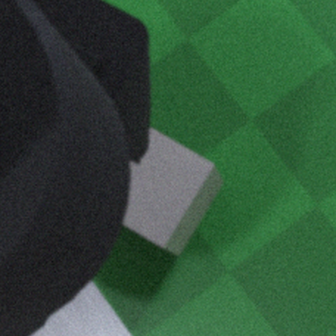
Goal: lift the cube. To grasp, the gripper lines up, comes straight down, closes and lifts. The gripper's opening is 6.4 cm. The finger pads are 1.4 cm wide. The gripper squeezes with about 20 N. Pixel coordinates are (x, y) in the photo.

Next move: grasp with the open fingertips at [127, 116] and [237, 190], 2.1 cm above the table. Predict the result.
It's held firmly, and lifts cleanly.
